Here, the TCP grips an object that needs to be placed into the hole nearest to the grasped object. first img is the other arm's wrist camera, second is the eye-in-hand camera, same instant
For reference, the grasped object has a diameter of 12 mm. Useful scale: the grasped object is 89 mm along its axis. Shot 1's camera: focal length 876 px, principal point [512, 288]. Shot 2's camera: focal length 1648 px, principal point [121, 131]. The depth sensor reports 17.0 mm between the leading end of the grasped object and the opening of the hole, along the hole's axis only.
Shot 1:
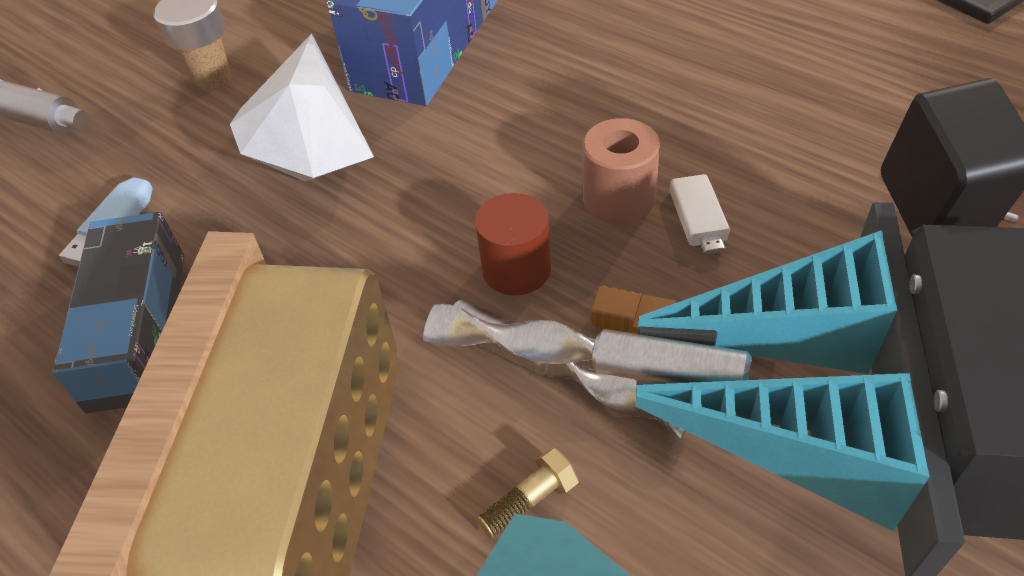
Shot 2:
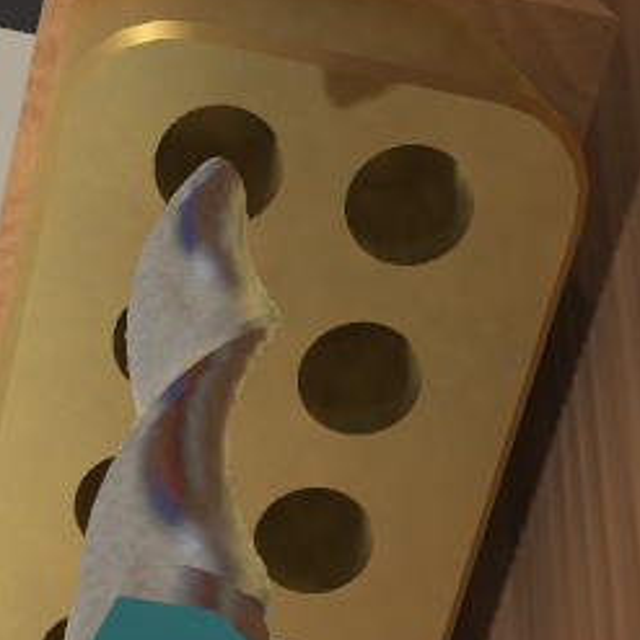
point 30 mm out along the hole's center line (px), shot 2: [240, 288]
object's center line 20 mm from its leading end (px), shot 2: [200, 350]
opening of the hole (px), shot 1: [372, 324]

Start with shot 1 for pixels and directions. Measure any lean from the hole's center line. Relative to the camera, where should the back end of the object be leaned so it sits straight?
Away from the camera

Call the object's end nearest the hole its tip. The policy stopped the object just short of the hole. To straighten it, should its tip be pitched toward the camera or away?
Its tip should be pitched toward the camera.
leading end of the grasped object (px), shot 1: [430, 322]
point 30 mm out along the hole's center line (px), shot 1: [475, 330]
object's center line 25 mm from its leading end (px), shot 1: [512, 336]
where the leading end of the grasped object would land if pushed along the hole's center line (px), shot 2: [205, 156]
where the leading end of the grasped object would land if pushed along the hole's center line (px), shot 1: [372, 319]
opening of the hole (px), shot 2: [219, 166]
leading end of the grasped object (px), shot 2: [215, 218]

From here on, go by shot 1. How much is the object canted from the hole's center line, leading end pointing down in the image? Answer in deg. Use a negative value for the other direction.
-6

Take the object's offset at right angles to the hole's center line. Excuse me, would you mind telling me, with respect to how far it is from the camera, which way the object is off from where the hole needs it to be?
Too near the camera

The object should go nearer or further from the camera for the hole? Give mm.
Further, 0.7 mm.

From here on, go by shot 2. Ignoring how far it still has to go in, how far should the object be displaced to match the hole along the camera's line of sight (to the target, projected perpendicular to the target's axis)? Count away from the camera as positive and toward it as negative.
+1.3 mm

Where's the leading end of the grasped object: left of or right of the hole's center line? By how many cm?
0.11 cm left

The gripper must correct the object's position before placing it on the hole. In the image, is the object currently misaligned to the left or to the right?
To the left

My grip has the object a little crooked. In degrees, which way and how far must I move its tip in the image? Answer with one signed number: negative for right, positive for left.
8°
